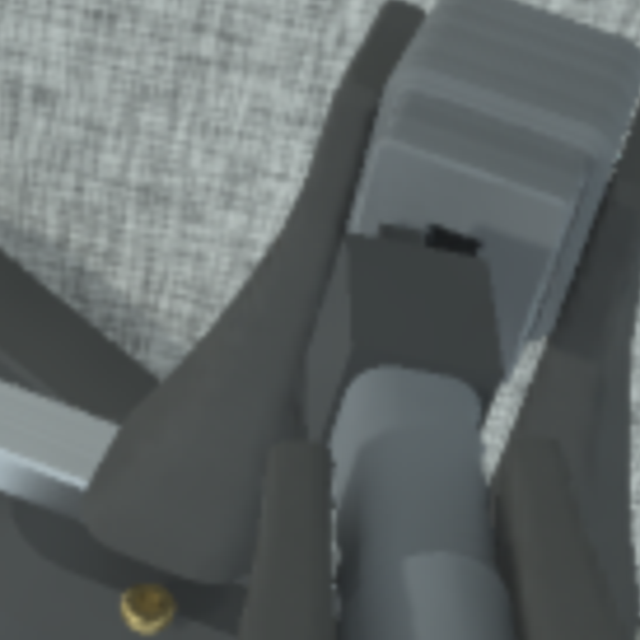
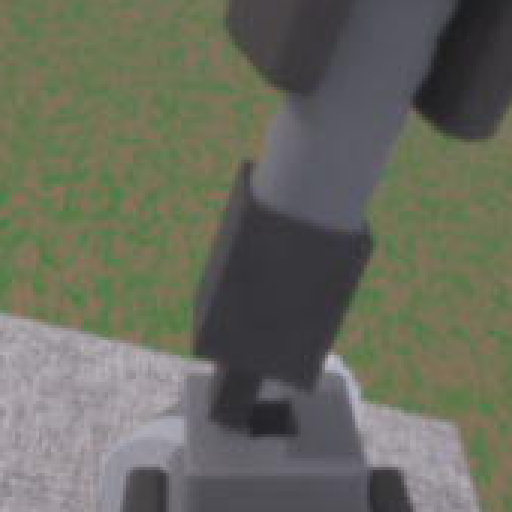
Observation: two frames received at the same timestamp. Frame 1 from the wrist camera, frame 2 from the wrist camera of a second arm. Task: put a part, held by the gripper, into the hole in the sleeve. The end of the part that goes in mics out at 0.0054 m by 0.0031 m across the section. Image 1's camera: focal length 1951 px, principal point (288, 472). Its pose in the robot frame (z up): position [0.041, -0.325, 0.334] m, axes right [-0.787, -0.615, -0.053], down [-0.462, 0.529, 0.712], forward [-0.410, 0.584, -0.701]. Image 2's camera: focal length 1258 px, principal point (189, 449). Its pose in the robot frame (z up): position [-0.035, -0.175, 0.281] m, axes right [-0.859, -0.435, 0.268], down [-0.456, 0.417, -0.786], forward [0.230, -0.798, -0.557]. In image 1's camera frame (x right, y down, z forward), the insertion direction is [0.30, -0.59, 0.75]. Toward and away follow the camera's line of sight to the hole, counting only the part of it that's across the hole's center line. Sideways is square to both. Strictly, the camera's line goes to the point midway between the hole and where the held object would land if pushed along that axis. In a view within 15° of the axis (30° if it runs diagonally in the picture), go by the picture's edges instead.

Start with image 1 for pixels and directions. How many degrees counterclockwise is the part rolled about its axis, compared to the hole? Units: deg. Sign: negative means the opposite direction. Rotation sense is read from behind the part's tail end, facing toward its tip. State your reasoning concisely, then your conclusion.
Across its tip, its midline runs from (369, 251) to (412, 260)
Matched to the hole, that would run from (369, 252) to (412, 259)
So it's rolled about 2° clockwise
Answer: -2
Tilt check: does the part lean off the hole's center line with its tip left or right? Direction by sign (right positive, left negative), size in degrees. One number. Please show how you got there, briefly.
Tip at (390, 256)
30 mm back along its center line: (414, 554)
If it were straight, that would be at (255, 516)
The difference has a component of 159.8 px right
At about 17.26 px/mm, that's 159.8 / 17.26 = 9.3 mm
Its tail end leans asin(9.3 / 30) = 18° that way, so its tip points left
Answer: -18
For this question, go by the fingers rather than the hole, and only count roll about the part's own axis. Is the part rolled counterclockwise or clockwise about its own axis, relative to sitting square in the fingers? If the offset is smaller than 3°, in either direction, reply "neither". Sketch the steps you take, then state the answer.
Across its tip, its midline runs from (369, 251) to (412, 260)
Square in the fingers, that would run from (368, 256) to (412, 255)
So it's rolled about 15° clockwise
Answer: clockwise
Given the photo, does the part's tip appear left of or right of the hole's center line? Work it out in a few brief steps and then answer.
Tip at (390, 256), hole at (443, 268)
Gap along the axis ≈ 0.7 mm
Pushed straight in, it lands at (393, 251)
Its miss has a component of 53.0 px left
Scale that way ≈ 14.36 px/mm
Offset = 53.0 / 14.36 = 3.7 mm
Answer: left
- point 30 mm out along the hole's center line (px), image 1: (318, 531)
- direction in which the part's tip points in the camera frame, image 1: [-0.01, -0.66, 0.75]
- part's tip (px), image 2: (224, 410)
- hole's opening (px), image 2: (270, 416)
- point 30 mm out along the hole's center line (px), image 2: (284, 36)
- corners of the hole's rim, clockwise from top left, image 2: (245, 398), (291, 398), (298, 435), (249, 436)
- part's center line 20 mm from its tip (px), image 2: (313, 181)
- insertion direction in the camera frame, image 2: [0.00, 0.86, 0.52]
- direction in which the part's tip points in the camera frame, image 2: [-0.31, 0.82, 0.48]
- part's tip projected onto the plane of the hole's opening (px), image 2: (224, 417)
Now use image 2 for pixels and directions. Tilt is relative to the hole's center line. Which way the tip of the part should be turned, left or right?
It should be turned to the right.
